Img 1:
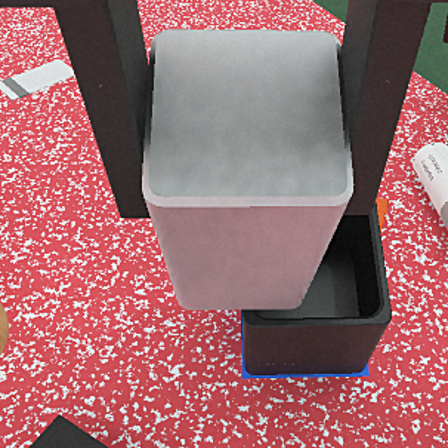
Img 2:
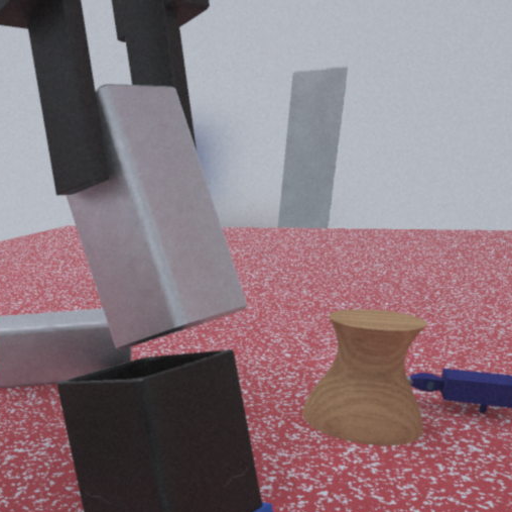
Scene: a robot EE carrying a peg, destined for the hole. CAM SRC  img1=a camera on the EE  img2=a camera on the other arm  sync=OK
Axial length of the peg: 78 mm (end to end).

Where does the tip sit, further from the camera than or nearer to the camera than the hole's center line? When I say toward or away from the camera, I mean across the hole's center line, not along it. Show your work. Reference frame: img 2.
Img 2: tip at (181, 330), hole at (142, 366)
Img 1: tip at (240, 249), hole at (313, 256)
Let g be the gap along the axis, d the offset away from img 2's camera, and s the offset to the right in img 2
s ≈ 14.5 mm
In img 2 it looks 9.5 mm out along the axis: 0.99 g + 0.11 d = 9.5
In img 1 it looks -2.2 mm out along the axis: 0.43 g - 0.78 d + 0.46 s = -2.2
Solving: g = 7.9 mm, d = 15.7 mm
=> Further

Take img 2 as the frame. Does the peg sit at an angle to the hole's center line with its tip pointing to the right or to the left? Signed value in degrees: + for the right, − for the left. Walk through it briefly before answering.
Tip at (181, 330)
50 mm back along its center line: (135, 191)
If it were straight, that would be at (152, 182)
The difference has a component of 18.3 px to the left
At about 3.04 px/mm, that's 18.3 / 3.04 = 6.0 mm
Its tail end leans asin(6.0 / 50) = 7° that way, so its tip points to the right
=> 7

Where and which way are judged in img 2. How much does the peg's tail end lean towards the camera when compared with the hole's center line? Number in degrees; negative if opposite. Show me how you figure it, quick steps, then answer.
If it were straight, the peg would be seen about 86° from end-on
It's seen about 90° from end-on
Its tail end leans 90 - 86 = 4° further from the camera, so its tip points nearer to the camera
=> -4
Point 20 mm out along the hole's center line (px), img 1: (319, 224)
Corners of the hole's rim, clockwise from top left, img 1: (250, 203), (367, 201), (382, 315), (252, 317)
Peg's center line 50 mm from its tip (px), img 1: (243, 176)
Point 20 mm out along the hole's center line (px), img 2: (129, 304)
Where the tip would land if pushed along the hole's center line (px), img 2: (185, 353)
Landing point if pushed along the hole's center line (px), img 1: (240, 261)

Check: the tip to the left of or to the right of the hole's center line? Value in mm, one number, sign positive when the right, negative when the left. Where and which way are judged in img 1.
-21.2

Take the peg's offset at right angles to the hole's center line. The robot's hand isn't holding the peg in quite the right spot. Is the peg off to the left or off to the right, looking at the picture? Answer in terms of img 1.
It's off to the left.
